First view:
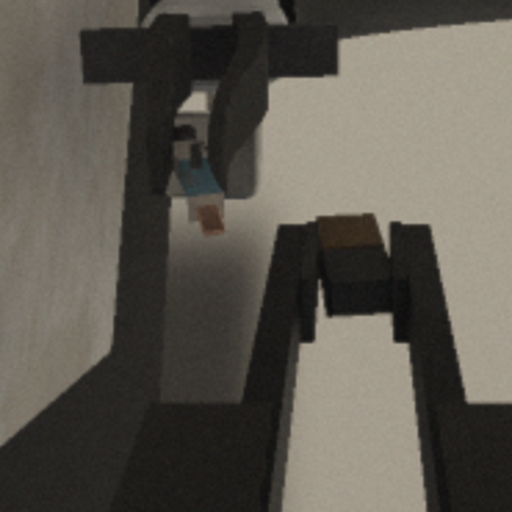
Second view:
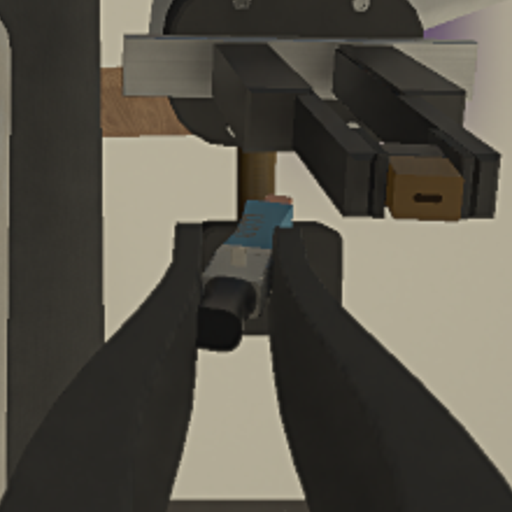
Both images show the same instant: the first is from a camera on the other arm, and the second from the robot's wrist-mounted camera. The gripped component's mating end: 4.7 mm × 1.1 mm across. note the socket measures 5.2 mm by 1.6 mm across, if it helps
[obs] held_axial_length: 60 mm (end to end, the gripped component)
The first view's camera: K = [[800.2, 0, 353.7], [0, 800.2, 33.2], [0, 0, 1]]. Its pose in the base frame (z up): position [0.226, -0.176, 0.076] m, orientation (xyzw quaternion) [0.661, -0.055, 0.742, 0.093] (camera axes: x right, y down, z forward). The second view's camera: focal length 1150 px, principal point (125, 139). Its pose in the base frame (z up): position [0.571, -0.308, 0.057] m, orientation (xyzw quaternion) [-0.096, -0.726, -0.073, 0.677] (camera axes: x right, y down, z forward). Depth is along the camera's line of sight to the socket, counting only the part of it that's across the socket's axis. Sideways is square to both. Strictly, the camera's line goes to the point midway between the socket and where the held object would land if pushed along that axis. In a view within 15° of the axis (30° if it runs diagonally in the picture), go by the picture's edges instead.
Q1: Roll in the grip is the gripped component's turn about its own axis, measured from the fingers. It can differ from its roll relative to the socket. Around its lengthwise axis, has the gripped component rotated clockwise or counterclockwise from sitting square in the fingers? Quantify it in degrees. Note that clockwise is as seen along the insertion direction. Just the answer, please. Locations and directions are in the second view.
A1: 0.0°

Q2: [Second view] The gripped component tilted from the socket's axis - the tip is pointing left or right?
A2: Right

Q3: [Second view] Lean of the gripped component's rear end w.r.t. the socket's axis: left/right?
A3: Left

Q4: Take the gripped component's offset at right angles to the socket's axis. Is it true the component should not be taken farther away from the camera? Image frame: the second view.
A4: No

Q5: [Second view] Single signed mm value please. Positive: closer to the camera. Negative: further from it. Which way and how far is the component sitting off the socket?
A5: 10.9

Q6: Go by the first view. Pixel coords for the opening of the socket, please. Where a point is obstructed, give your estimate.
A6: (345, 233)

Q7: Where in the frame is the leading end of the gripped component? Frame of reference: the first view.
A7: (214, 232)

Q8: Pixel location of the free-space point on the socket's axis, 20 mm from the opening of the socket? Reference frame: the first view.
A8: (336, 193)

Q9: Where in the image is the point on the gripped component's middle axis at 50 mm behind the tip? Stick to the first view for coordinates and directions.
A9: (186, 147)

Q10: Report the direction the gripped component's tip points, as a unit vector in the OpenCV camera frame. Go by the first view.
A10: [0.31, 0.21, -0.93]

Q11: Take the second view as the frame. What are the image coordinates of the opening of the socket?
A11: (427, 198)

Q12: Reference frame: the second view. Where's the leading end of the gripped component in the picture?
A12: (279, 198)

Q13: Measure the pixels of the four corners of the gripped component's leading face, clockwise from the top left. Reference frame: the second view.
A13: (266, 193), (293, 196), (292, 202), (266, 199)

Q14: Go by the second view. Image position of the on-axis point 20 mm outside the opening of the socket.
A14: (450, 234)

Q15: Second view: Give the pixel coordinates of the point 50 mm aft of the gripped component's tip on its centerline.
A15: (227, 302)

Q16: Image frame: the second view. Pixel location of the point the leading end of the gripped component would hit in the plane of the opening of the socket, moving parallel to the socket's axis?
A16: (278, 193)

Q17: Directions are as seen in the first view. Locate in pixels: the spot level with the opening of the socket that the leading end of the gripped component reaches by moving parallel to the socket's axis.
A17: (213, 239)
